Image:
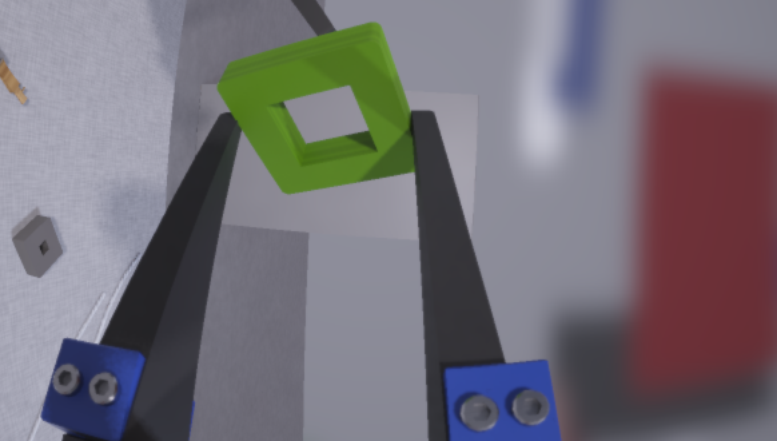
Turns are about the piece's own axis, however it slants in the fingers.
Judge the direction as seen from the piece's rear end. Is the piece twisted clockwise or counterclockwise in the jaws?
counterclockwise

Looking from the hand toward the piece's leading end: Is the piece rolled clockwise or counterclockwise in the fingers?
counterclockwise

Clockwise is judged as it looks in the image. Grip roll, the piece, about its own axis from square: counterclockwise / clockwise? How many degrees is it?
counterclockwise, 17 degrees
